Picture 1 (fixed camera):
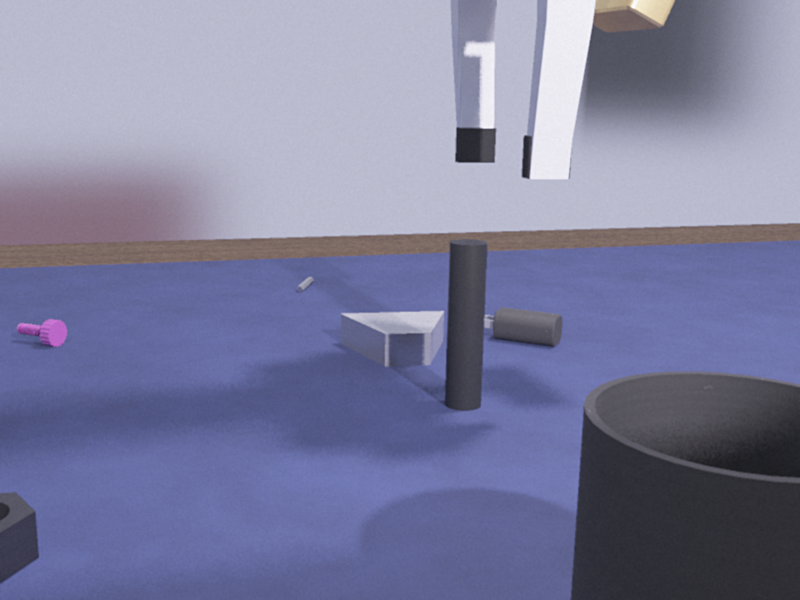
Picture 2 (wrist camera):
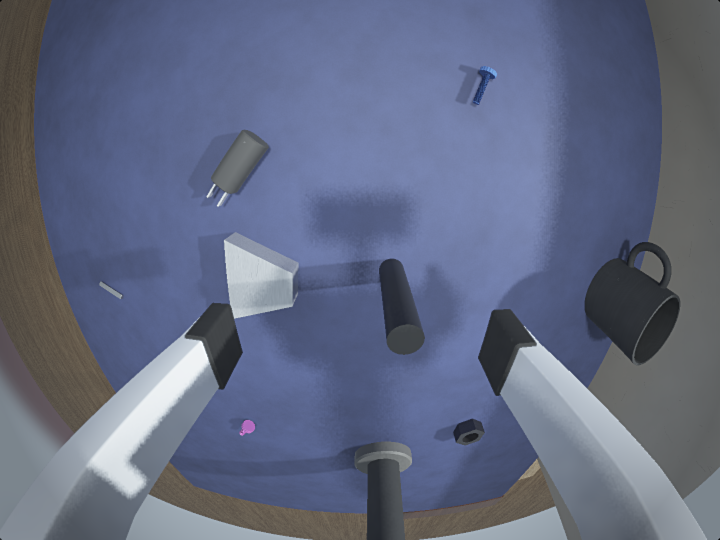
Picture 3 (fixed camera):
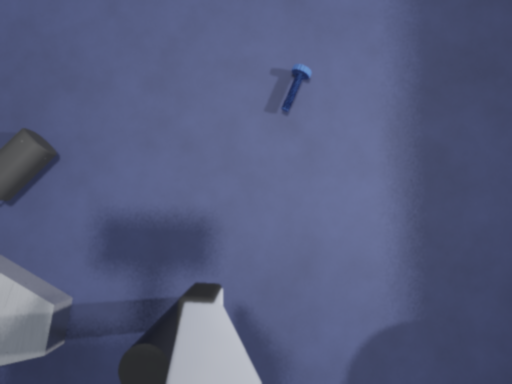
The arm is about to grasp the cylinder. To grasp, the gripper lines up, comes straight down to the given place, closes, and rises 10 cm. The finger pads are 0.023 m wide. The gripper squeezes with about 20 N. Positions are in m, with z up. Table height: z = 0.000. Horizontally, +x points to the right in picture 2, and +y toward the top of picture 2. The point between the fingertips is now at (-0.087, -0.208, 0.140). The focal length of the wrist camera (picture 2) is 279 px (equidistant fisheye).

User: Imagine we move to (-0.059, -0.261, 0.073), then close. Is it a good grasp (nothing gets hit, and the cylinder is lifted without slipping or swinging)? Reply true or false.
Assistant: false

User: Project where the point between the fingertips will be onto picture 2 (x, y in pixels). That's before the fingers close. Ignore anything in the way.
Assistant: (402, 338)

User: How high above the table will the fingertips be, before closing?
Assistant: 0.073 m
